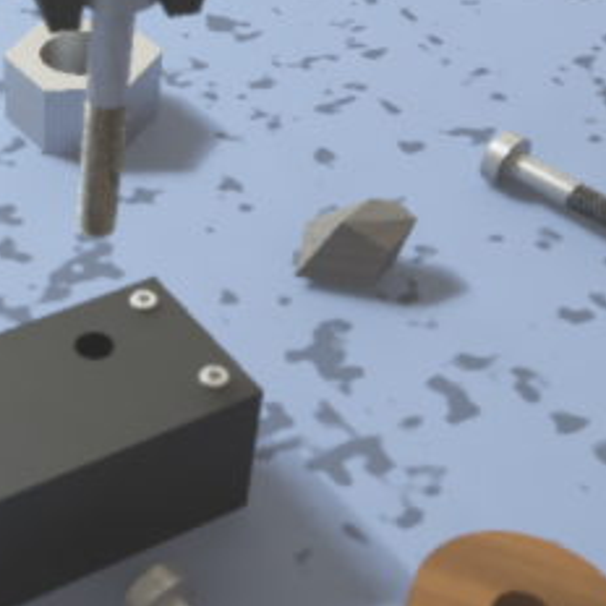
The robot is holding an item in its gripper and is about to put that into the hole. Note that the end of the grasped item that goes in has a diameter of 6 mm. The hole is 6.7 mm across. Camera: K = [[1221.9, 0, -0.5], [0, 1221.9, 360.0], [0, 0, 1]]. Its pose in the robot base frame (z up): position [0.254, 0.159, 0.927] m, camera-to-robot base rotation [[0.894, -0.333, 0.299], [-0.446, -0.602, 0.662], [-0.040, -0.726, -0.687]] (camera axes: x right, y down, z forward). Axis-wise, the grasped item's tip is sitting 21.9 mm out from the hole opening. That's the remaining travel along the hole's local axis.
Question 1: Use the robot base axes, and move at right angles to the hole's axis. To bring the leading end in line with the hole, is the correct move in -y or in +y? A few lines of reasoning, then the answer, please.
Move right ≈ 0.0 mm, along [0.86, -0.51, 0.00]
Move away from the camera ≈ -2.6 mm, along [0.51, 0.86, 0.00]
y: 0.0 × -0.51 + -2.6 × 0.86 = -2.2 mm
Answer: -y
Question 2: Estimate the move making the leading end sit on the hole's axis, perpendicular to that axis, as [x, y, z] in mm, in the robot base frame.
[-1.3, -2.2, 0.0]
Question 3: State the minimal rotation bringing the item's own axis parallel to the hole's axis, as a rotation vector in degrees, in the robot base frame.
[-1, -3, 0]
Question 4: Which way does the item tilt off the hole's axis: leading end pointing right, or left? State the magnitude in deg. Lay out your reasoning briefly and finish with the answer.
Leading end at (96, 226)
30 mm back along its center line: (111, 44)
If it were straight, that would be at (99, 45)
The difference has a component of 11.4 px right
At about 7.56 px/mm, that's 11.4 / 7.56 = 1.5 mm
Its top leans asin(1.5 / 30) = 3° that way, so its leading end points left
Answer: Left, 3 deg
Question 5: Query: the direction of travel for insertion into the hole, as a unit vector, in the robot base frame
[0.00, 0.00, -1.00]
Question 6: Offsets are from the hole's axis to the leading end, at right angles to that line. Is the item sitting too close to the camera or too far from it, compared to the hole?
Too far
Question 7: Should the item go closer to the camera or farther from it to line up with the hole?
Closer
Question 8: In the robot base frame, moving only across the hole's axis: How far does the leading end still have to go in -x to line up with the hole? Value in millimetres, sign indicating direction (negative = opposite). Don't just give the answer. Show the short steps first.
Move right ≈ 0.0 mm, along [0.86, -0.51, 0.00]
Move away from the camera ≈ -2.6 mm, along [0.51, 0.86, 0.00]
x: 0.0 × 0.86 + -2.6 × 0.51 = -1.3 mm
Answer: 1.3
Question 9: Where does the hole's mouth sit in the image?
(94, 345)
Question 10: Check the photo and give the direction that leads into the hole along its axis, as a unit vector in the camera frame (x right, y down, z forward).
[0.04, 0.73, 0.69]
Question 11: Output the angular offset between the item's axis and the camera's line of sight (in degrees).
53 deg
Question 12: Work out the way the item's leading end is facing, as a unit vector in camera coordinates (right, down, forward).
[-0.01, 0.73, 0.68]
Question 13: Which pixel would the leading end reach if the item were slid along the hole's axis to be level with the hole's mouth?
(94, 335)
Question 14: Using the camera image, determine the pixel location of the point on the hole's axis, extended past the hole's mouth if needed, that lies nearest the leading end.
(96, 237)
